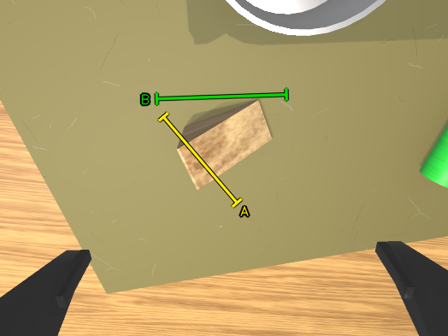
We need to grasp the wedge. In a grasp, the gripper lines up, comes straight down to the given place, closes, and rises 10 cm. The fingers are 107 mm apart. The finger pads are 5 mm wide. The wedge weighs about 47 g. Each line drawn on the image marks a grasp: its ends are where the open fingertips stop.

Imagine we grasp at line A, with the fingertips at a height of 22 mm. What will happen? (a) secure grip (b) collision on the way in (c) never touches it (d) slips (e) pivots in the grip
a
